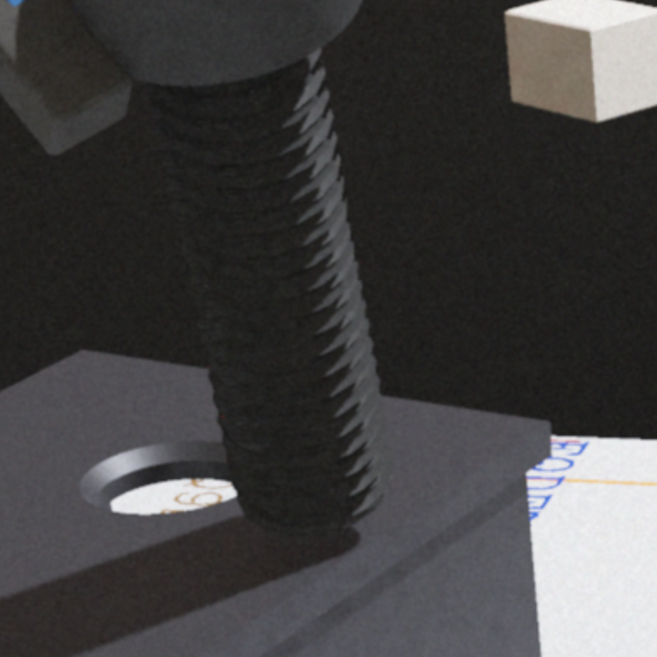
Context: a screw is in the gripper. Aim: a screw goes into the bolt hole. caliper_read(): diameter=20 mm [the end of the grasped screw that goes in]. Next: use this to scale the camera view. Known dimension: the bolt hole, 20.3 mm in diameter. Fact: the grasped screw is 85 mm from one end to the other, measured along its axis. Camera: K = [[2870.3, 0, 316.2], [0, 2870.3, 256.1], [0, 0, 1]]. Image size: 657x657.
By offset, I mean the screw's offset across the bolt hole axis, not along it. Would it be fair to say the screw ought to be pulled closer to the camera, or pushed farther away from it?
pushed
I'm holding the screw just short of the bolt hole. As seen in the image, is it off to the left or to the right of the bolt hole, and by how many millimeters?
To the right, 18 mm
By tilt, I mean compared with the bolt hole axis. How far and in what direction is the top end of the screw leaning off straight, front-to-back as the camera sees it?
20° toward the camera
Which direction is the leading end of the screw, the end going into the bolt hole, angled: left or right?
right
